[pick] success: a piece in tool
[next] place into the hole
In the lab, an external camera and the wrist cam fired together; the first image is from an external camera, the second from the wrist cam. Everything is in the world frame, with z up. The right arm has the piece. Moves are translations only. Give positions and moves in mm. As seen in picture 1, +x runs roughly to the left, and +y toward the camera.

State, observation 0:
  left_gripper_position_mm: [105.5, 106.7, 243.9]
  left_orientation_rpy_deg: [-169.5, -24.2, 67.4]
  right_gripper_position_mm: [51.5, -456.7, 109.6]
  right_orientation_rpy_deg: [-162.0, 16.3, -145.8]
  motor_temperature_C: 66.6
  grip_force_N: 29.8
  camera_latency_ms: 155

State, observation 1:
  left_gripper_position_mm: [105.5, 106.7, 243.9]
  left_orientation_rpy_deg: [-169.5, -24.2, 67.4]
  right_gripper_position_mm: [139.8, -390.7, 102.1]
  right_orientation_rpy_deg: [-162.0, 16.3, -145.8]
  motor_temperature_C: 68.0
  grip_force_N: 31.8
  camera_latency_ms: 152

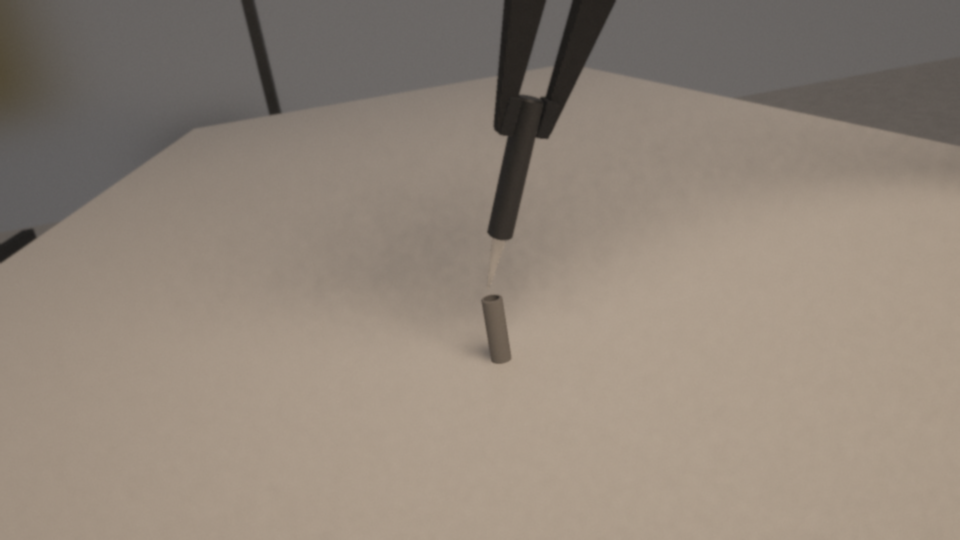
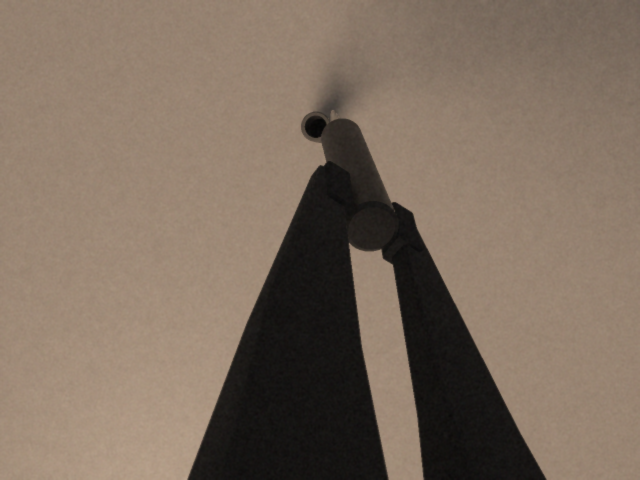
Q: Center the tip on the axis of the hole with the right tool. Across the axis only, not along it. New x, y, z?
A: [137.8, -383.7, 102.1]

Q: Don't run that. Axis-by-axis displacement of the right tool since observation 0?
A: [88.3, 66.0, -7.5]

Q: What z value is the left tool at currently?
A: 243.9 mm
